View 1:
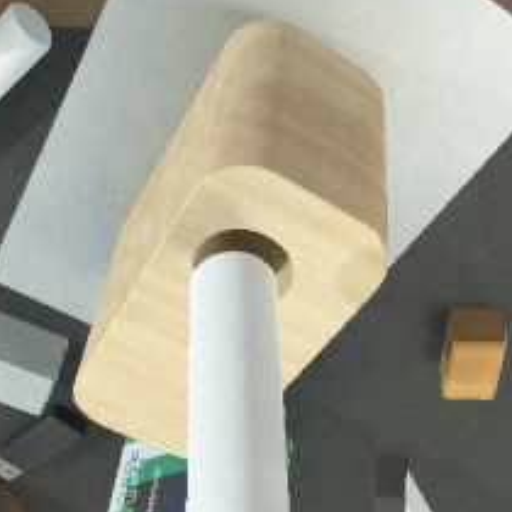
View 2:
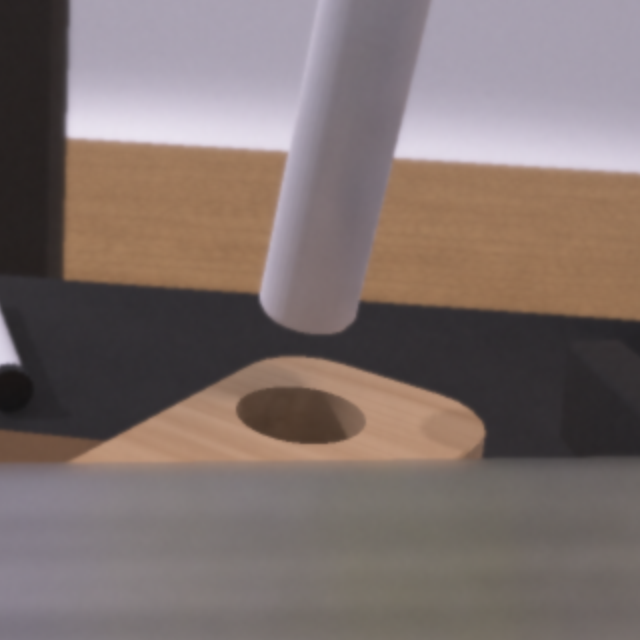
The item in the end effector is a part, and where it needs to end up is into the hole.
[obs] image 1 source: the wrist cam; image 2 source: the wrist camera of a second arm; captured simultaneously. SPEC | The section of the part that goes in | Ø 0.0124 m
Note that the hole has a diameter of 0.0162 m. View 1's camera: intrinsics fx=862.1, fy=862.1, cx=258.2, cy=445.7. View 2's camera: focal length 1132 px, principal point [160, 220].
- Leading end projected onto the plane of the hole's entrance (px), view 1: [240, 233]
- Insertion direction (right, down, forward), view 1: [0.08, -0.77, 0.64]
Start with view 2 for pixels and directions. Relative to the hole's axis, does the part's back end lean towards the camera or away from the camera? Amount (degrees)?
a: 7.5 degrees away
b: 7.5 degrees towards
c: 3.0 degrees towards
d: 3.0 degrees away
b
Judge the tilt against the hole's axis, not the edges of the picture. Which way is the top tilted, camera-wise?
Toward the camera.
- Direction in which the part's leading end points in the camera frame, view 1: [-0.03, -0.85, 0.53]
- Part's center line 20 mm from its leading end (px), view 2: [337, 168]
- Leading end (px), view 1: [233, 279]
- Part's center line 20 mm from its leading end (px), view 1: [235, 391]
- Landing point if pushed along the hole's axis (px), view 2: [299, 389]
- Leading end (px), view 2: [306, 311]
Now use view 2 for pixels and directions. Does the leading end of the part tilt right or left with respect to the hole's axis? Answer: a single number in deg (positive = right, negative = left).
-6.6
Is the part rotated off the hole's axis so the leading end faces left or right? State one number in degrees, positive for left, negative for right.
6.6
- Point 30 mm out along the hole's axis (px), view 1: [222, 410]
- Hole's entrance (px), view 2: [300, 413]
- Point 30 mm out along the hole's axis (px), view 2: [320, 181]
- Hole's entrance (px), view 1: [242, 271]
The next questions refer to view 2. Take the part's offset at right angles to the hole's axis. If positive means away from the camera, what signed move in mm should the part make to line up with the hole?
-7 mm
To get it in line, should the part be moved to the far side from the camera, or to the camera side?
To the camera side, 7 mm.
